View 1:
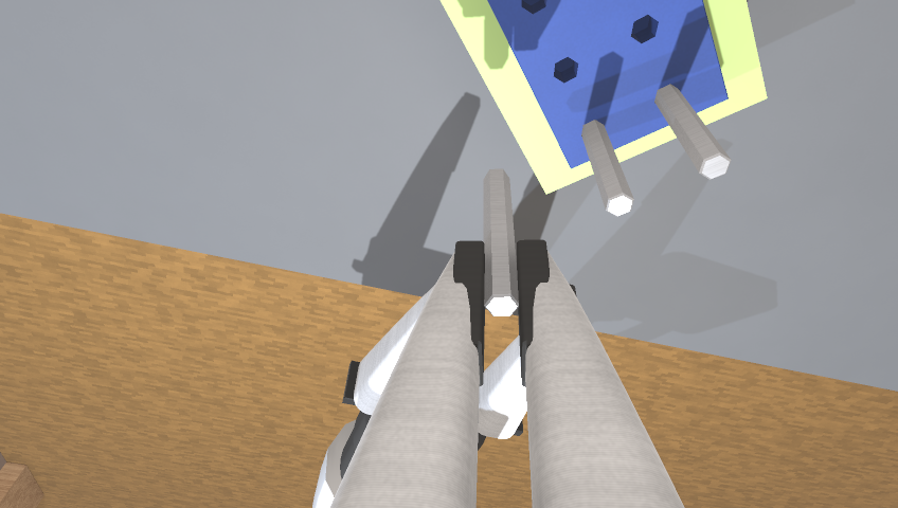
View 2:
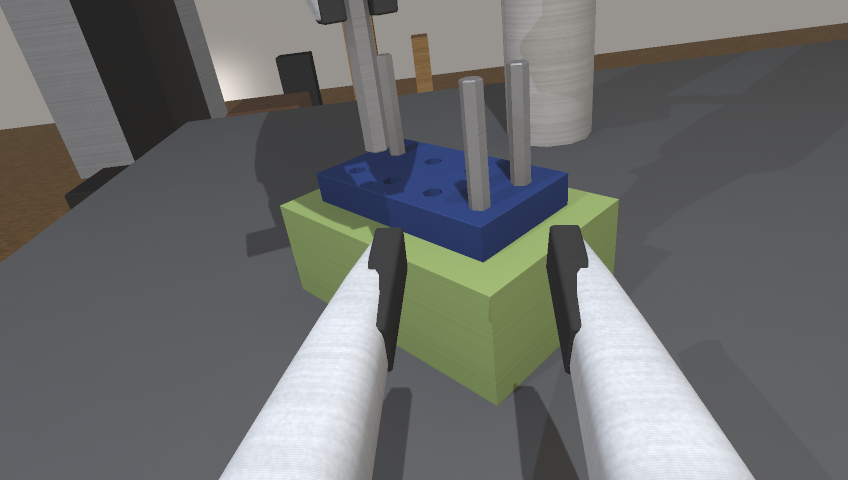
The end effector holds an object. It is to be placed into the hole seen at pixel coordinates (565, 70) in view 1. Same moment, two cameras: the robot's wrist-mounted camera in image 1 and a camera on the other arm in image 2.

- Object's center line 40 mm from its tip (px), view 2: (354, 6)

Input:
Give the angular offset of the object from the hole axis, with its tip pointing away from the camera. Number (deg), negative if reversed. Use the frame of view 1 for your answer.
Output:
0
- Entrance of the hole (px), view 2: (432, 192)

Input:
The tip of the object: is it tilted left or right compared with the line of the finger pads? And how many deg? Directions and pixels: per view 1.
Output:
Left, 1 deg
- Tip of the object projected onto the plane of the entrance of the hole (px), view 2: (391, 228)
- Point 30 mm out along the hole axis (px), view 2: (423, 112)
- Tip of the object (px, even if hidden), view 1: (496, 178)
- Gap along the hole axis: 27.4 mm
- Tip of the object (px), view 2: (378, 149)
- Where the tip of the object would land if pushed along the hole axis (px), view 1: (494, 134)

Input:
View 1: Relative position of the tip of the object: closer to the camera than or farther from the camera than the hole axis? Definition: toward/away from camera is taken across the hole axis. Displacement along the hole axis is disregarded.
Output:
Farther

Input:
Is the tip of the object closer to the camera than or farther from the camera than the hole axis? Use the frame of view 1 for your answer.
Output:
Farther
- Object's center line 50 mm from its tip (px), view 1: (501, 300)
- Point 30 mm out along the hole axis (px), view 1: (580, 112)
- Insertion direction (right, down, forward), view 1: [0.05, -0.64, 0.77]
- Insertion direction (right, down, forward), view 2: [0.12, 0.87, 0.48]
